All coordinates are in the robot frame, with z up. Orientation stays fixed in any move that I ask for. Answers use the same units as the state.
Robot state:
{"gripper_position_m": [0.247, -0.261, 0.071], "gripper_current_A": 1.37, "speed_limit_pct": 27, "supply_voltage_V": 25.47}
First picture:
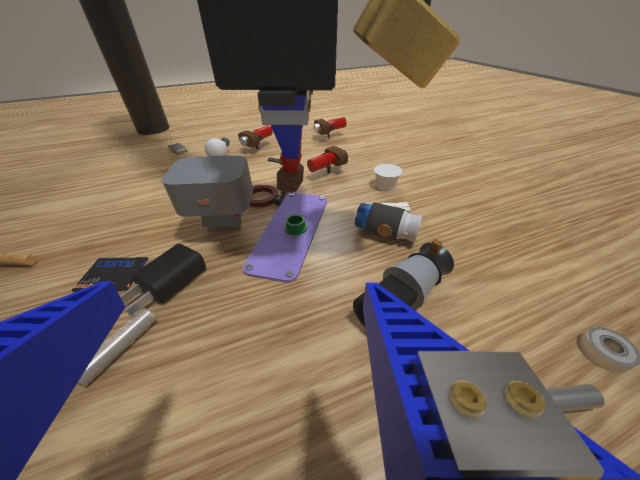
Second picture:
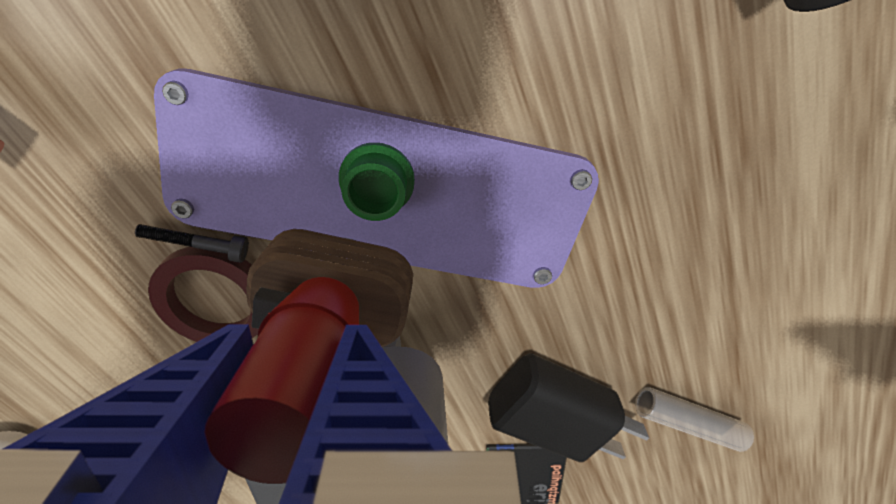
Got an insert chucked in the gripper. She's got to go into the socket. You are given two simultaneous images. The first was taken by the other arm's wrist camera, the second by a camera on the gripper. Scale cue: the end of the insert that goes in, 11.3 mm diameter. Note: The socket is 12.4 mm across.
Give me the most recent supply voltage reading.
25.47 V
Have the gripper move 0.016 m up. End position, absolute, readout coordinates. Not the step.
[0.247, -0.261, 0.087]
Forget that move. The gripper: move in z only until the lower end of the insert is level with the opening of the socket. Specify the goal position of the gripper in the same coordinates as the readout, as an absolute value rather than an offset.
[0.247, -0.261, 0.043]
